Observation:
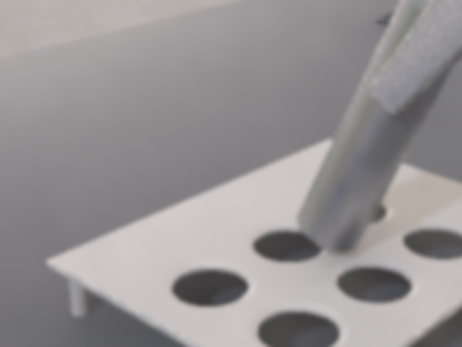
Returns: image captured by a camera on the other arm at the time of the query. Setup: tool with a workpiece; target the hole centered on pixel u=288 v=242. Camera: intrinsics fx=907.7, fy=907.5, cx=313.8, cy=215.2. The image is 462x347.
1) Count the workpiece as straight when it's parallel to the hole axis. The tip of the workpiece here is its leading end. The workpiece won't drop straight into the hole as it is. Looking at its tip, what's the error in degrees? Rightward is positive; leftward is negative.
-22°
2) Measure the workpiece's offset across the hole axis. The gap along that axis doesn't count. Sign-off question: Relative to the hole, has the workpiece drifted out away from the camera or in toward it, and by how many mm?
In toward the camera, 3.9 mm
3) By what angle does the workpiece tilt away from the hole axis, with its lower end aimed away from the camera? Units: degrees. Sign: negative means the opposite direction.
1
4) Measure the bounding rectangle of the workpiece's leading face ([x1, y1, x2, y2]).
[299, 220, 349, 252]
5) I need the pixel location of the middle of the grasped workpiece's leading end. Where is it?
x=324, y=236
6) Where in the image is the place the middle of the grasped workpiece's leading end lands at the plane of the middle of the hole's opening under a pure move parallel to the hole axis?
x=324, y=249
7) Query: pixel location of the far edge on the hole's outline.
x=289, y=225
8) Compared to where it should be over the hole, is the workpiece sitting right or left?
right
